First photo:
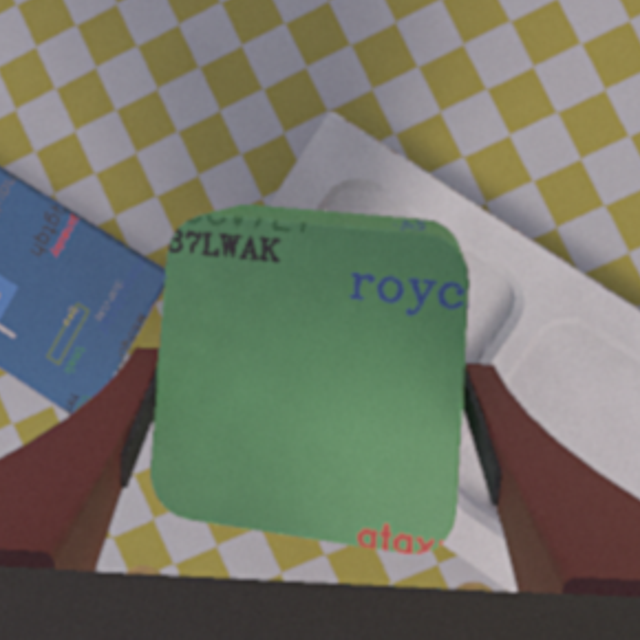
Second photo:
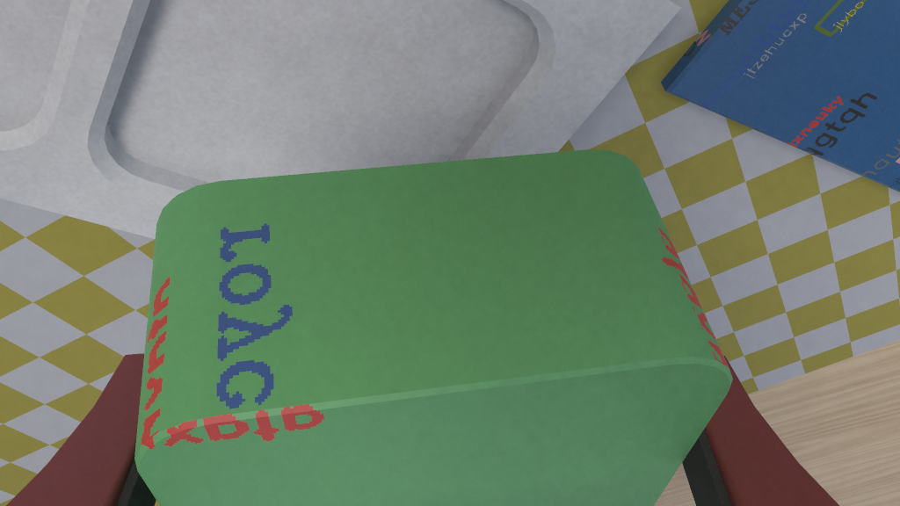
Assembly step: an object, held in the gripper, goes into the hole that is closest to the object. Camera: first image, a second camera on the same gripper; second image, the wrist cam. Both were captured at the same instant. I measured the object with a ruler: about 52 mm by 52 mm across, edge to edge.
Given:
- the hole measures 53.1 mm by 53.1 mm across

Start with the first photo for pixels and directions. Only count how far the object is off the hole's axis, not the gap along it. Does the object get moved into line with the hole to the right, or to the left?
right
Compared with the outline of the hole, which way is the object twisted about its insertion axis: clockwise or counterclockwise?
It's twisted counterclockwise.
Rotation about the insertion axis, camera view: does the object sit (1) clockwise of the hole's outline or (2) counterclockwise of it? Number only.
2
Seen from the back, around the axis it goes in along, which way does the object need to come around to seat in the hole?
Clockwise
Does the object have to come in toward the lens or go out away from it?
out
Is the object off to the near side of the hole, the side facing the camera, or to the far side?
near
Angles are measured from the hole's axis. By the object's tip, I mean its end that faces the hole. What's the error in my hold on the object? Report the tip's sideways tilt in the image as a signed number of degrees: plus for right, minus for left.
2°
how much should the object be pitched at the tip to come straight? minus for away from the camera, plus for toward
+3°
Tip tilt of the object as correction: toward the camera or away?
As correction, the tip should be tilted 3° toward the camera.
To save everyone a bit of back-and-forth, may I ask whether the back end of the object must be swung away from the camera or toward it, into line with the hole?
Away
